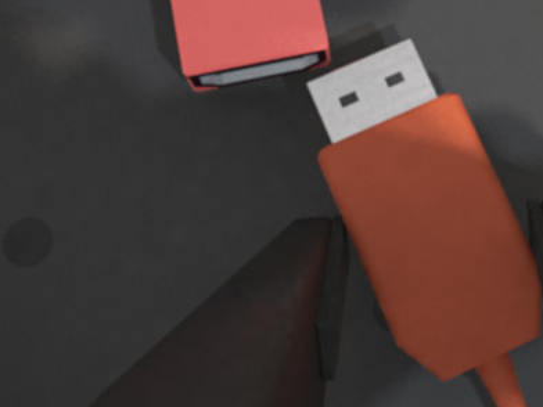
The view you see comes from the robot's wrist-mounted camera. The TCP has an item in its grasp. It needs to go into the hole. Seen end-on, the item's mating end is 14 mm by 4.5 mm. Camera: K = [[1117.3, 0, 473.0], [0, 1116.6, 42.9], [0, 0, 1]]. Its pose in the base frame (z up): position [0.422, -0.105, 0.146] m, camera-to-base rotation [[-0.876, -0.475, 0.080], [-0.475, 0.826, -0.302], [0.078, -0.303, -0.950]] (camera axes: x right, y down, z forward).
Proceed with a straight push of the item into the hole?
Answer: Not yet. Swing the item's tail end 12° left, pivoting on its tip. Turn it 3° clockwise, as seen from its tail end. Shift the item 12.3 mm left. Then slide it straight in.
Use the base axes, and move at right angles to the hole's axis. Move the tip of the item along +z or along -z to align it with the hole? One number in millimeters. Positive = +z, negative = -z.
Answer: 0.2
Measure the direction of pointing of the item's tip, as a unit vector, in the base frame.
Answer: [0.80, -0.60, 0.02]
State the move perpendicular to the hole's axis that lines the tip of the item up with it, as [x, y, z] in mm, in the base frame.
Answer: [9.2, 8.1, 0.2]
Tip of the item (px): x=359, y=63
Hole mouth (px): x=260, y=70
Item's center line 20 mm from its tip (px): x=423, y=207
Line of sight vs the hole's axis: 73°
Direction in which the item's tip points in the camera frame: [-0.42, -0.88, 0.22]
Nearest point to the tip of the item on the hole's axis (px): x=262, y=82
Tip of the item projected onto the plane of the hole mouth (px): x=356, y=52
